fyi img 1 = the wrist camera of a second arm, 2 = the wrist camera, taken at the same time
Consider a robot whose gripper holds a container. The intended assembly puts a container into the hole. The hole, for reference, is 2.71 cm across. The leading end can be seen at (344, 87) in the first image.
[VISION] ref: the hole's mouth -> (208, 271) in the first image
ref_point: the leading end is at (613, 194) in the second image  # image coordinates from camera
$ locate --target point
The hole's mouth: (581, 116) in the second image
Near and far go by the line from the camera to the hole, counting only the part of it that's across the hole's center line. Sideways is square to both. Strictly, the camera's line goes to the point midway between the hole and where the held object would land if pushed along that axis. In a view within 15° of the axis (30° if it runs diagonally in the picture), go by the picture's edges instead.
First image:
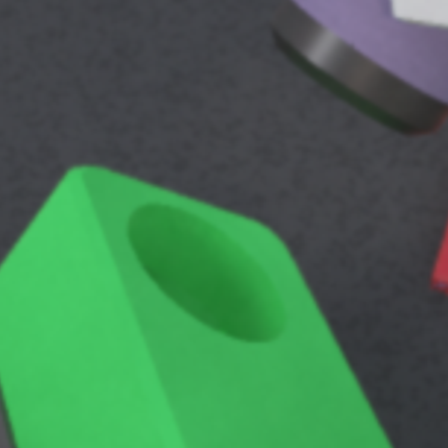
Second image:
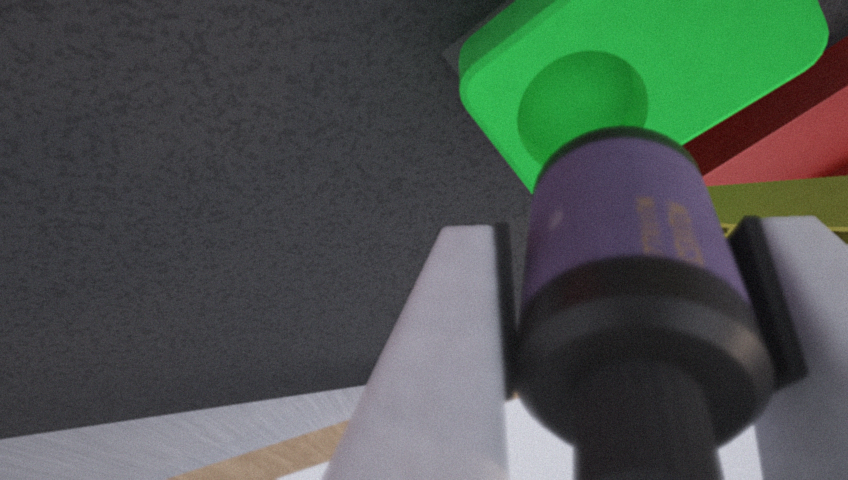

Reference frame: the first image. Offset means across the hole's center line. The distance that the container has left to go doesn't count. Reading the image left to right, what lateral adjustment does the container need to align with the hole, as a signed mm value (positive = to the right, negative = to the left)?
+1 mm
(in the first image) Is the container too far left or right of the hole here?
left
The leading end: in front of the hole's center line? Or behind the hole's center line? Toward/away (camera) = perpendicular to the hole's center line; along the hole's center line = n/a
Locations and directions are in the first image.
Behind
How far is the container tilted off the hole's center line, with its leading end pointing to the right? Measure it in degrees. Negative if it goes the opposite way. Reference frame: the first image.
4
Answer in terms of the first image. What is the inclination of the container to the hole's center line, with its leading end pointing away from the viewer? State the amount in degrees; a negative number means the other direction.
-9
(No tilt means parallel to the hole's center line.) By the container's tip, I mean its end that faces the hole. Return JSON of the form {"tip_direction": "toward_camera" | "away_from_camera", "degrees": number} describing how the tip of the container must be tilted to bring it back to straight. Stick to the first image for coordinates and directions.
{"tip_direction": "away_from_camera", "degrees": 9}
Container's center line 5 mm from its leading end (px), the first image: (366, 55)
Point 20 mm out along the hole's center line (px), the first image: (293, 167)
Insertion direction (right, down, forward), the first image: [-0.55, 0.71, 0.45]
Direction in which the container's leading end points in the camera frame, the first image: [-0.53, 0.80, 0.30]
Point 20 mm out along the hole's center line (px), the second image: (602, 154)
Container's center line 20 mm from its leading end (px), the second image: (622, 271)
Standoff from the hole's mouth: 33 mm
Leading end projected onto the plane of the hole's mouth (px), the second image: (577, 122)
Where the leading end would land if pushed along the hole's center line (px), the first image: (201, 263)
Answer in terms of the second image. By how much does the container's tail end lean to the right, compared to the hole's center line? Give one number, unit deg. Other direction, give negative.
-10
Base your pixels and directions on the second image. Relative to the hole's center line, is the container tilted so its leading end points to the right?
Yes
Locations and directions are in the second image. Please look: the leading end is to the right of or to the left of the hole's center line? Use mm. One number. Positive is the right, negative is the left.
-1
